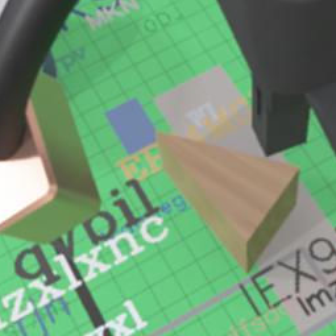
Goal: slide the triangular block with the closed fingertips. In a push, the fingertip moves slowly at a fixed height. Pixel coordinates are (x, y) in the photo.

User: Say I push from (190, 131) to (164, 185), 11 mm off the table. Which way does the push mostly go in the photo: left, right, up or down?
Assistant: down

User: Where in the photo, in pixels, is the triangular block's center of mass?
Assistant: (233, 197)

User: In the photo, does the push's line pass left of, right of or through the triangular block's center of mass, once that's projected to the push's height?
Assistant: Left of it

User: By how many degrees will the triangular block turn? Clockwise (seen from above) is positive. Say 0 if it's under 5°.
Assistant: -32
